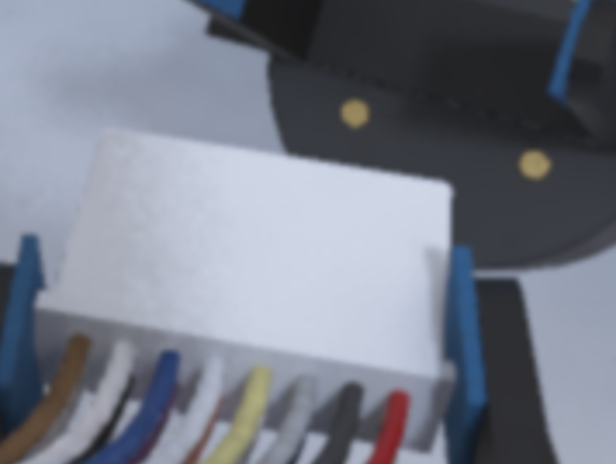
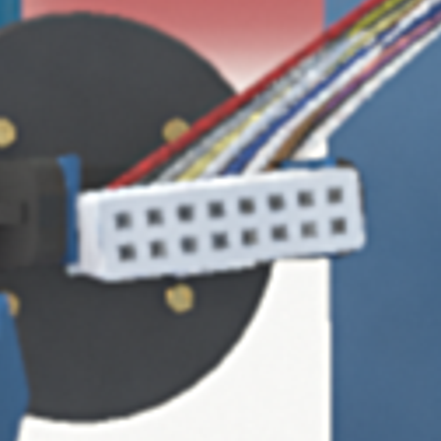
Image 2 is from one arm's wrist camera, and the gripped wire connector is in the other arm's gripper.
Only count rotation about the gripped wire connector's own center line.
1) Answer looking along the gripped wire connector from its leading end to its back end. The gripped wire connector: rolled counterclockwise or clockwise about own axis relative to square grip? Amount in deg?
6 degrees counterclockwise

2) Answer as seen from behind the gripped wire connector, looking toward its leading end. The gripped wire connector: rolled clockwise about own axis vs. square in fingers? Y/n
yes

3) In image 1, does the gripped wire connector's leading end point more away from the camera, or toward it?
away
